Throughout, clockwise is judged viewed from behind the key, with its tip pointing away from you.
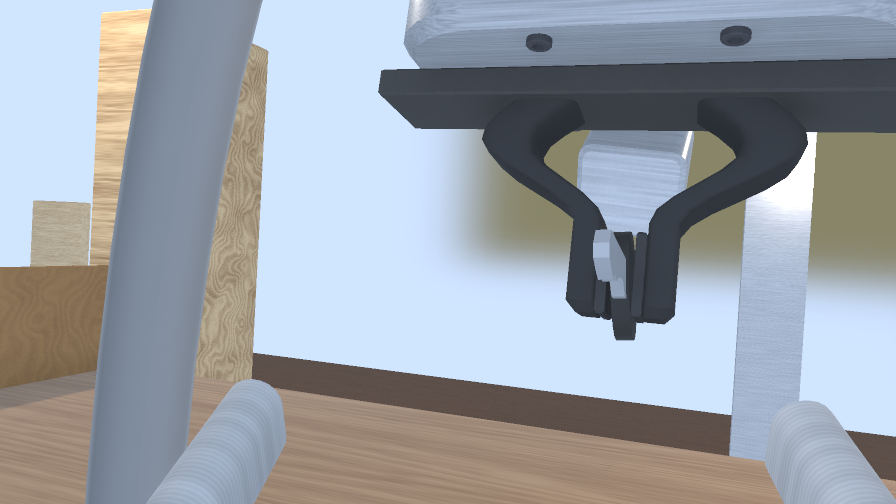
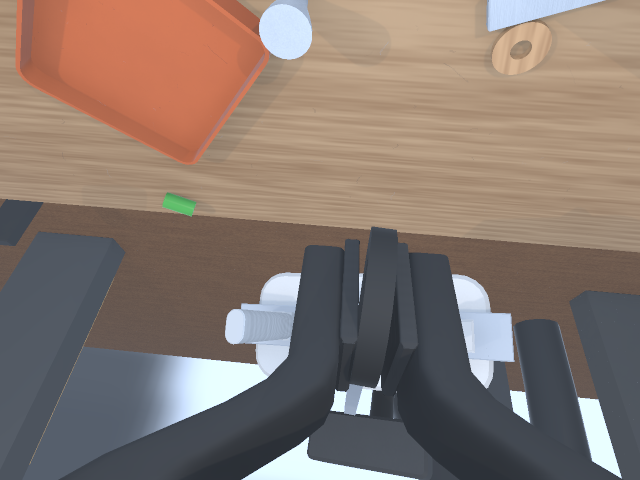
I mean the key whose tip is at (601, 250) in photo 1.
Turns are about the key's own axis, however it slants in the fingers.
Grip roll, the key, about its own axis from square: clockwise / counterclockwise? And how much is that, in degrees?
clockwise, 5°

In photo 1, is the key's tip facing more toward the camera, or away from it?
toward
